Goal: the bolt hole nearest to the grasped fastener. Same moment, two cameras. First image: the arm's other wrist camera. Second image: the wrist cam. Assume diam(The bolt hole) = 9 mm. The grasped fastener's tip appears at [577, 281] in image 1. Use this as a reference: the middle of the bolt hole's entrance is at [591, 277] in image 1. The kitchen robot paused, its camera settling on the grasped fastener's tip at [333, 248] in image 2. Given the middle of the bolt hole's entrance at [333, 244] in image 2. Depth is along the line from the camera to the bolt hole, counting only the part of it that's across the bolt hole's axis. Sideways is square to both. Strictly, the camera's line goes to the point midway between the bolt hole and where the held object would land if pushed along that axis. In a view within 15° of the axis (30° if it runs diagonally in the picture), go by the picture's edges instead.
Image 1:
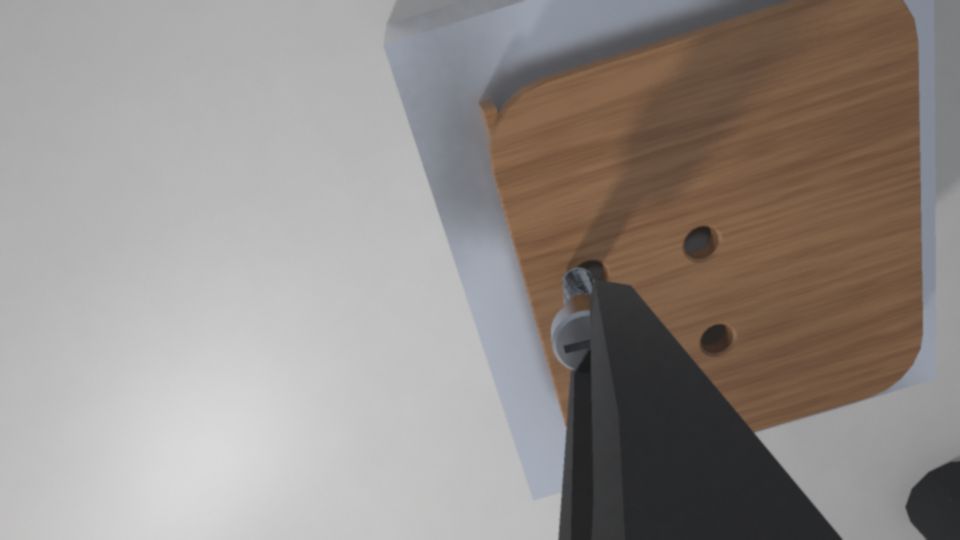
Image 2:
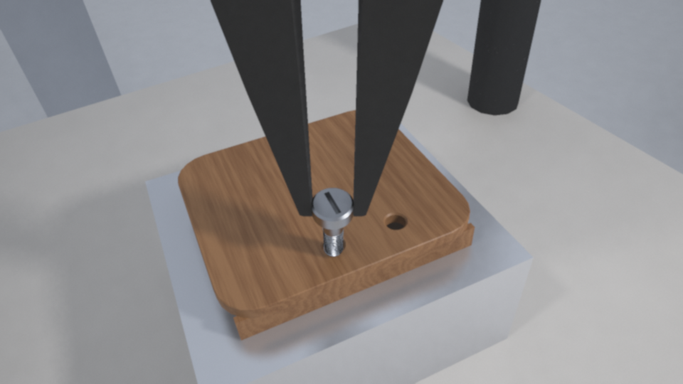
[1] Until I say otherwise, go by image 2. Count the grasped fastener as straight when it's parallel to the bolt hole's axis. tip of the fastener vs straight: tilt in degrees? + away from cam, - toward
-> +9°
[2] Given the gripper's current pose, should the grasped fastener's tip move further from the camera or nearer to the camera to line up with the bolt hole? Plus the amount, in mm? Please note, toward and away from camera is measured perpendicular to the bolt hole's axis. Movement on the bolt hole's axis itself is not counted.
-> Further, 4.1 mm
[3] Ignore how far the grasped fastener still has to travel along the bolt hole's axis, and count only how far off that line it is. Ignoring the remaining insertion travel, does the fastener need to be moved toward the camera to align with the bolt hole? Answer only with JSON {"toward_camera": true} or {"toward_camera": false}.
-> {"toward_camera": false}
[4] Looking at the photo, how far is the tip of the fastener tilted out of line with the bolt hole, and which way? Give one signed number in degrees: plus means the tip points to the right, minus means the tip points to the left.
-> -2°
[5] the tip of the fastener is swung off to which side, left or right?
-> left
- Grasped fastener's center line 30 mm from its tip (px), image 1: [588, 343]
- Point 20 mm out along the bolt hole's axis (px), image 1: [613, 313]
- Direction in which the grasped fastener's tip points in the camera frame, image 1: [0.05, -0.43, 0.90]
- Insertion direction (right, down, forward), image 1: [-0.11, -0.40, 0.91]
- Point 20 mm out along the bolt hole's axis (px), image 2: [329, 210]
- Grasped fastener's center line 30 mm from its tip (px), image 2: [332, 203]
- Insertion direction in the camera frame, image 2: [0.05, 0.73, 0.68]
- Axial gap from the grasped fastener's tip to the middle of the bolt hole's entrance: 2.3 mm
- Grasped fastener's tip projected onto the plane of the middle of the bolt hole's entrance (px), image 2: [333, 252]
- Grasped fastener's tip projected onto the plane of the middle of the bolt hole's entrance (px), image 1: [575, 277]
